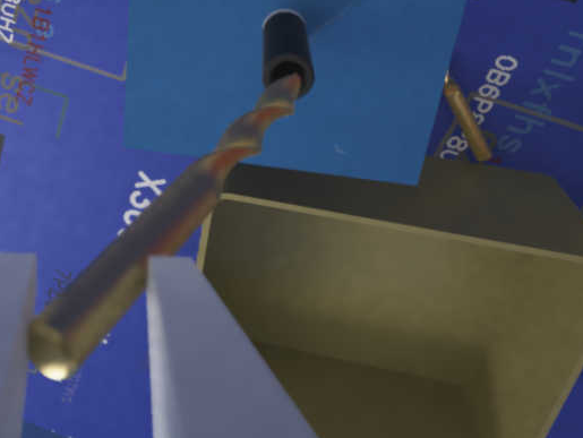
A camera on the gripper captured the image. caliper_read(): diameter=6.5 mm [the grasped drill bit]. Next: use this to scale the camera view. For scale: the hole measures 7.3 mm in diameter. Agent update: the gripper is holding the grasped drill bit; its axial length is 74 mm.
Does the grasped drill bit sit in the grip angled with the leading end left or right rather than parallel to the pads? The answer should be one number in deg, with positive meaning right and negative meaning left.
33
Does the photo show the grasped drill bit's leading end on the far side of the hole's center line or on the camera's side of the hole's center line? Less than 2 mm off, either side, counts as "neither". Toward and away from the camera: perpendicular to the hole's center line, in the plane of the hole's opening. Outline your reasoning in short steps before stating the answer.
Leading end at (291, 89), hole at (288, 78)
Gap along the axis ≈ 8.3 mm
Pushed straight in, it lands at (289, 72)
Its miss has a component of 5.5 px towards the camera
Scale that way ≈ 4.73 px/mm
Offset = 5.5 / 4.73 = 1.2 mm
=> neither
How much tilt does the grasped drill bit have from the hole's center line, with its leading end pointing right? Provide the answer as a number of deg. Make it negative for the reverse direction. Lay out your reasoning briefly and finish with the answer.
Leading end at (291, 89)
50 mm back along its center line: (163, 227)
If it were straight, that would be at (307, 260)
The difference has a component of 142.0 px left
At about 8.47 px/mm, that's 142.0 / 8.47 = 16.8 mm
Its rear end leans asin(16.8 / 50) = 20° that way, so its leading end points right
=> 20
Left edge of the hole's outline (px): (269, 80)
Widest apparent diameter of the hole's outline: 39 px
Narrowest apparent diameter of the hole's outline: 34 px
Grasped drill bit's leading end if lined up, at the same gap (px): (289, 95)
